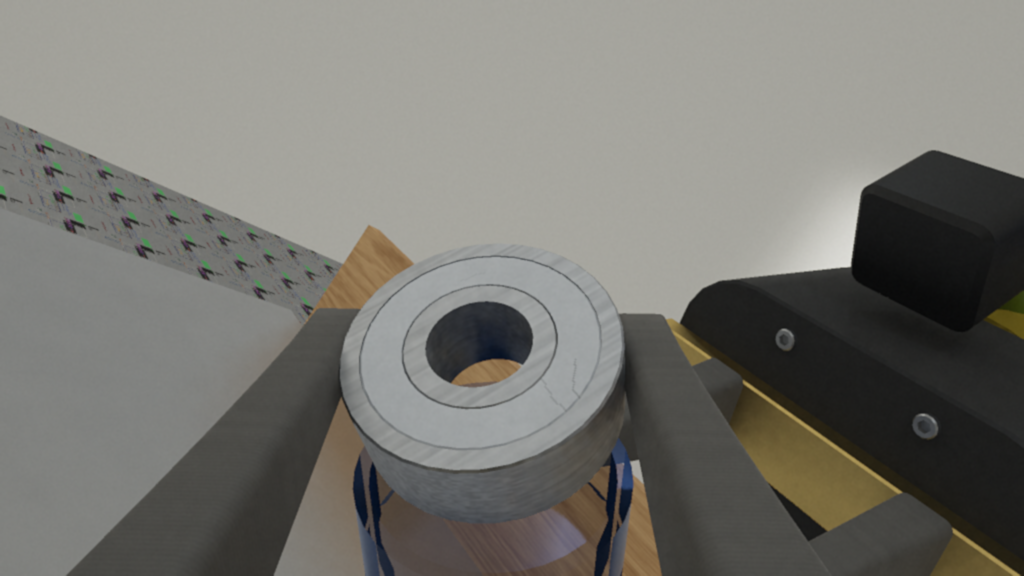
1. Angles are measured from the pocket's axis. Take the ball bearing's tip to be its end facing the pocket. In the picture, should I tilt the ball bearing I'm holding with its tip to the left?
Yes

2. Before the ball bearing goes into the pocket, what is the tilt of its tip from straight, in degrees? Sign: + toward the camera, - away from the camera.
-16°
